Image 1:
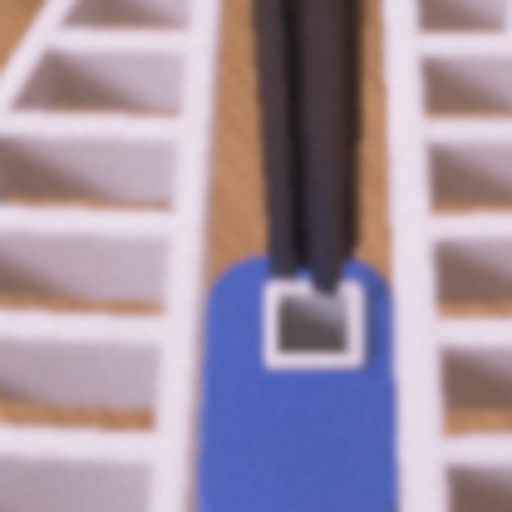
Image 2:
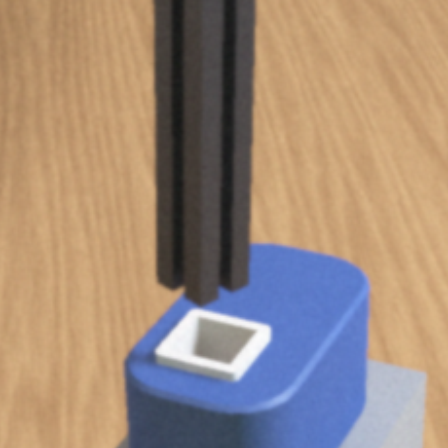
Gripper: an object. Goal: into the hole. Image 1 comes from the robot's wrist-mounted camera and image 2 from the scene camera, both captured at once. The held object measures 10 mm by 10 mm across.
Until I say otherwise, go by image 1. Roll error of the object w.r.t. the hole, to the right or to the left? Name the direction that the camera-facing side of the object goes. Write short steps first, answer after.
Across its leading end, its midline runs from (282, 249) to (348, 271)
Matched to the hole, that would run from (279, 260) to (350, 260)
So it's rolled about 22° to the left
Answer: left
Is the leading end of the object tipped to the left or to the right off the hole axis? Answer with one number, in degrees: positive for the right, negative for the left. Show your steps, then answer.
Leading end at (315, 260)
30 mm back along its center line: (312, 133)
If it were straight, that would be at (318, 128)
The difference has a component of 5.6 px to the left
At about 7.95 px/mm, that's 5.6 / 7.95 = 0.7 mm
Its tail end leans asin(0.7 / 30) = 1° that way, so its leading end points to the right
Answer: 1
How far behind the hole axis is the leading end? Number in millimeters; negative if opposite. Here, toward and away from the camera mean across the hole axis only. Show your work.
Image 1: leading end at (315, 260), hole at (313, 322)
Image 2: leading end at (202, 283), hole at (213, 339)
Let g be the gap along the axis, d the offset away from image 1's camera, and s the offset to the right in image 1
s ≈ 0.0 mm
In image 1 it looks 8.9 mm out along the axis: 0.52 g + 0.85 d = 8.9
In image 2 it looks 8.6 mm out along the axis: 0.83 g - 0.49 d + 0.25 s = 8.6
Solving: g = 12.2 mm, d = 3.0 mm
Answer: 3.0
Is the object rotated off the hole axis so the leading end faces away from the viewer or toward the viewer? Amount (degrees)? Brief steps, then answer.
Leading end at (315, 260)
30 mm back along its center line: (312, 133)
If it were straight, that would be at (318, 128)
The difference has a component of 5.7 px toward the viewer
At about 6.13 px/mm, that's 5.7 / 6.13 = 0.9 mm
Its tail end leans asin(0.9 / 30) = 2° that way, so its leading end points away from the viewer
Answer: away, 2°
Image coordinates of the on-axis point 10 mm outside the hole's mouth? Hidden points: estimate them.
(314, 286)
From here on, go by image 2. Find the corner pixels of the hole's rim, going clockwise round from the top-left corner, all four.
(197, 315), (259, 330), (230, 365), (167, 350)
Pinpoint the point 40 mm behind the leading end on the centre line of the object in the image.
(204, 36)
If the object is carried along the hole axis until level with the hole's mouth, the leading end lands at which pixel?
(205, 349)
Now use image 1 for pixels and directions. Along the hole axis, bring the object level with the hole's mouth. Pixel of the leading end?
(314, 305)
